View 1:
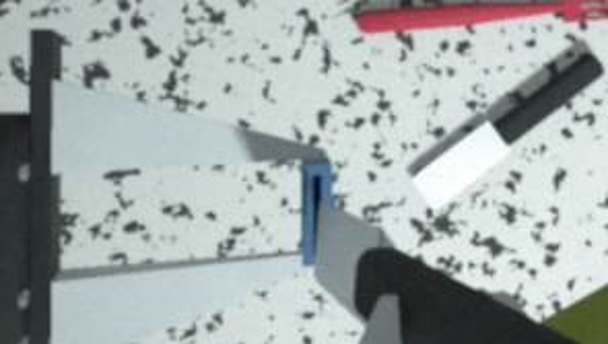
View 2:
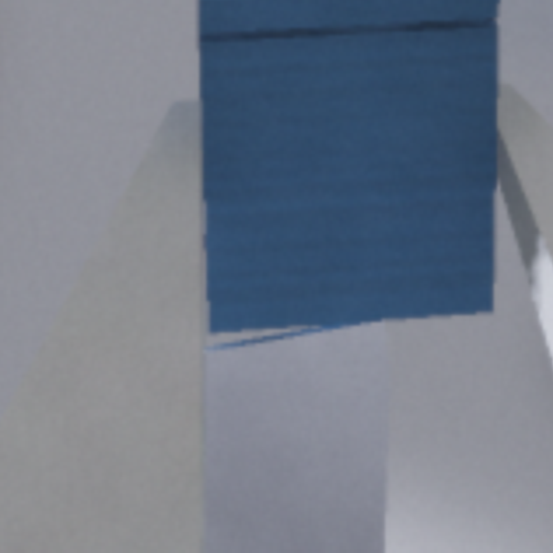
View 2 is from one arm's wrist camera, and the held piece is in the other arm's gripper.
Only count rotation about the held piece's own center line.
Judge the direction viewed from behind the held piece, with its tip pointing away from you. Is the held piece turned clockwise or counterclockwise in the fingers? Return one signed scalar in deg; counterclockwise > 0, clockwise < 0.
-6

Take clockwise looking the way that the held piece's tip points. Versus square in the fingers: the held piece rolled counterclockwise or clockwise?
Clockwise

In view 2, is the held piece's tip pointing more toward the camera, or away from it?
Toward

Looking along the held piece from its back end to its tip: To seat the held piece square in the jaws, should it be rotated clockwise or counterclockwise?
Counterclockwise

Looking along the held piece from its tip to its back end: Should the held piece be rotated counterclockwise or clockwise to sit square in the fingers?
Clockwise
